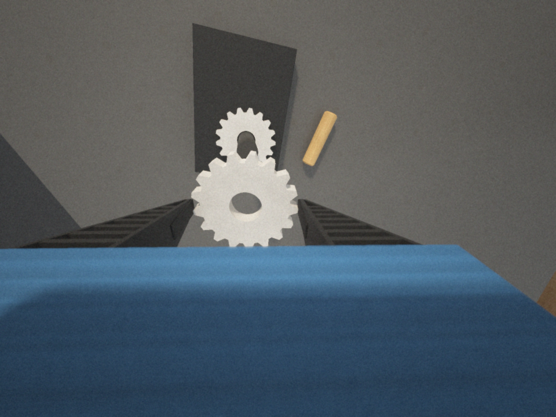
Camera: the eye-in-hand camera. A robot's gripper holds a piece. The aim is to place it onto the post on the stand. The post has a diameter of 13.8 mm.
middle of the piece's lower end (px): [247, 200]
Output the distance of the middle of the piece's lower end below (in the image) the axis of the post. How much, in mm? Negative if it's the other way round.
+18
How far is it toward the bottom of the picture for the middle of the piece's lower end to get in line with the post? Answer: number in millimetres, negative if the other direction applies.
-18
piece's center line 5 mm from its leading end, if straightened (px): [247, 204]
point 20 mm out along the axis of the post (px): [248, 159]
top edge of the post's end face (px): [246, 140]
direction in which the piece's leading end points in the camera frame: [-0.04, -0.47, 0.88]
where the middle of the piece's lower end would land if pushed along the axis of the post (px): [246, 179]
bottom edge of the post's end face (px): [248, 162]
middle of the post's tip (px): [247, 152]
